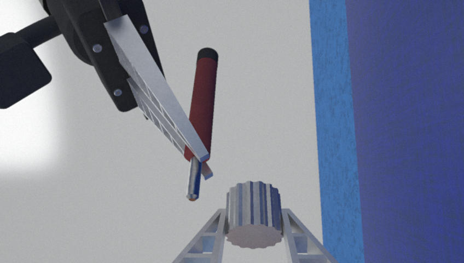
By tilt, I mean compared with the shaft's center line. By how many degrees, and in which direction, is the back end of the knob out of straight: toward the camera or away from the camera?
3°, toward the camera
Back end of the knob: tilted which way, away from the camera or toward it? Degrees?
Toward the camera, 3°
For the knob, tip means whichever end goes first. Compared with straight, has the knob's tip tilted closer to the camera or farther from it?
Farther from the camera.
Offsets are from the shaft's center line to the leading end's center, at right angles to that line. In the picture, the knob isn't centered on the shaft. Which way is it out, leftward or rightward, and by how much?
Rightward, 25 mm
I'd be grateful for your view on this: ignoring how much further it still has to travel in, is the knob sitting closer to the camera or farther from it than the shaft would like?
closer
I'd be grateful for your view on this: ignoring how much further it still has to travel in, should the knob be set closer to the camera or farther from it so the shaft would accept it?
farther
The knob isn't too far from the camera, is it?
No, it isn't.
